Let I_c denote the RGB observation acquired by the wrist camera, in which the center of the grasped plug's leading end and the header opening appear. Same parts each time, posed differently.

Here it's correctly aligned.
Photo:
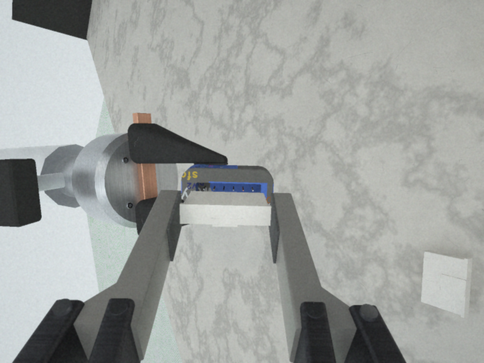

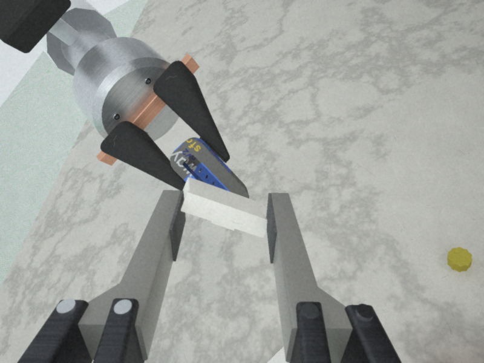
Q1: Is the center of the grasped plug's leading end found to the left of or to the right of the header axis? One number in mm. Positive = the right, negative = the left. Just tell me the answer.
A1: +6.8

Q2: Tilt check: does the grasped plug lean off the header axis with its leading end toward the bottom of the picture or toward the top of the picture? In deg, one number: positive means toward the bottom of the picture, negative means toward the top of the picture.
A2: -3.8

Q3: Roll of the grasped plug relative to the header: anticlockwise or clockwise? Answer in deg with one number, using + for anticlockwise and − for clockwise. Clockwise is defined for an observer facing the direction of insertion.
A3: +24.6
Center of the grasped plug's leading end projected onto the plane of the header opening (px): (220, 184)

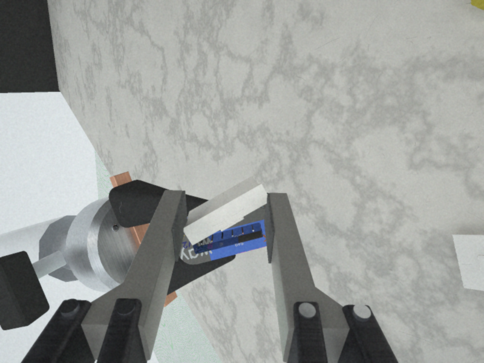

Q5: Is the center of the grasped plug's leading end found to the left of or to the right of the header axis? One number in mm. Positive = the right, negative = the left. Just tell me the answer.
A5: -2.0

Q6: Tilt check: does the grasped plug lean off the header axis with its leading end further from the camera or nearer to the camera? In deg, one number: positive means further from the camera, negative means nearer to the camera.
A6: +0.7

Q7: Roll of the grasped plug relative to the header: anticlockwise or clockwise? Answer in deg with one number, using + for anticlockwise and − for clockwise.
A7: +14.9
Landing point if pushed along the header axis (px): (224, 199)

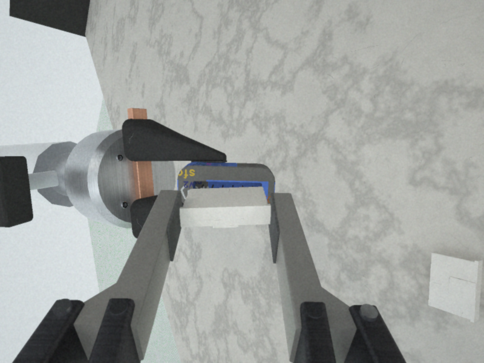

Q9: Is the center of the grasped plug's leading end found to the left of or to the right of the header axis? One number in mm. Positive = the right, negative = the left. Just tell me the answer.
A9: 0.0

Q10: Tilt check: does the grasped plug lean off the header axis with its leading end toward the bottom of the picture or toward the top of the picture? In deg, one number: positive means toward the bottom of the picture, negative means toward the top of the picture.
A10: -6.1

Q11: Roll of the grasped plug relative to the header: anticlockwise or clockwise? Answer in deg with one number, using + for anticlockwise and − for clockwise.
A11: +3.2
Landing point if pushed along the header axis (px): (227, 189)

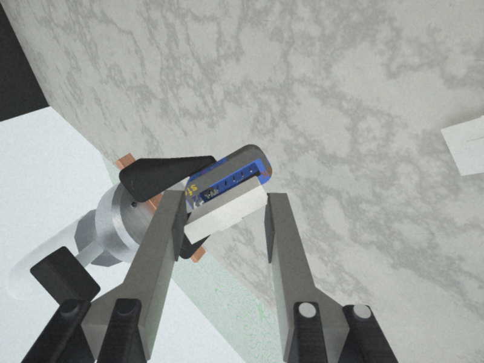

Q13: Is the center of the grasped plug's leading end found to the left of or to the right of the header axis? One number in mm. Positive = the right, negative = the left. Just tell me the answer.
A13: -2.1

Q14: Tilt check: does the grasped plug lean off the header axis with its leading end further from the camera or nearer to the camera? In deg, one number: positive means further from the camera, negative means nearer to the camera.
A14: +5.1

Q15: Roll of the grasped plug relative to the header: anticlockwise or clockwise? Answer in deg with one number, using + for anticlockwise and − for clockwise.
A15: -0.7
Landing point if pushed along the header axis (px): (226, 185)

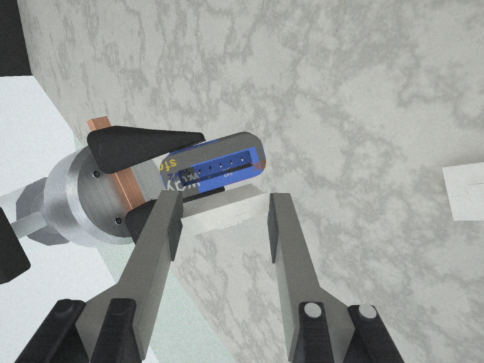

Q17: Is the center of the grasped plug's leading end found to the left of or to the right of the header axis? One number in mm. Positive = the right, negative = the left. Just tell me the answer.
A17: +1.4

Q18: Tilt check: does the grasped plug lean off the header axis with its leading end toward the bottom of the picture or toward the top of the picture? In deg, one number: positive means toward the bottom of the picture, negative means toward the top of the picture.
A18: +3.1

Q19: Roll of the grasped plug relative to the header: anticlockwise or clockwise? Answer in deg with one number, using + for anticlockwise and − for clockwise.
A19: -2.1
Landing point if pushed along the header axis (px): (218, 199)
